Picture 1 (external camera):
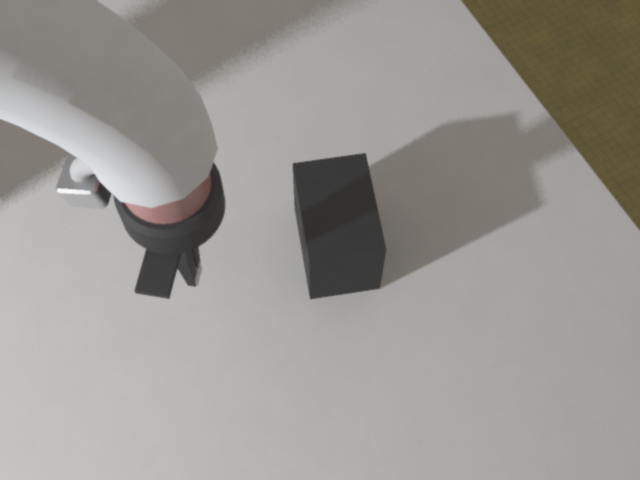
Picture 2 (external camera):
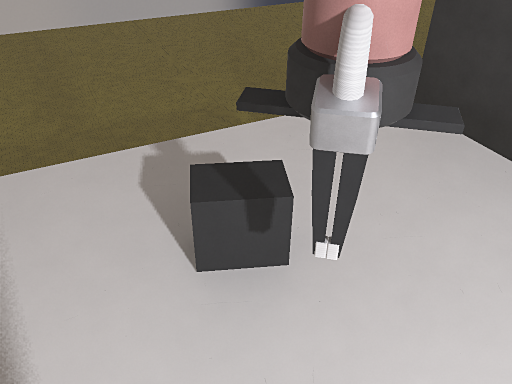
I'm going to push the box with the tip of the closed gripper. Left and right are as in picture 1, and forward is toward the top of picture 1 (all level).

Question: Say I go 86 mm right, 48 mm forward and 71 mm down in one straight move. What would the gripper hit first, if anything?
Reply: The box
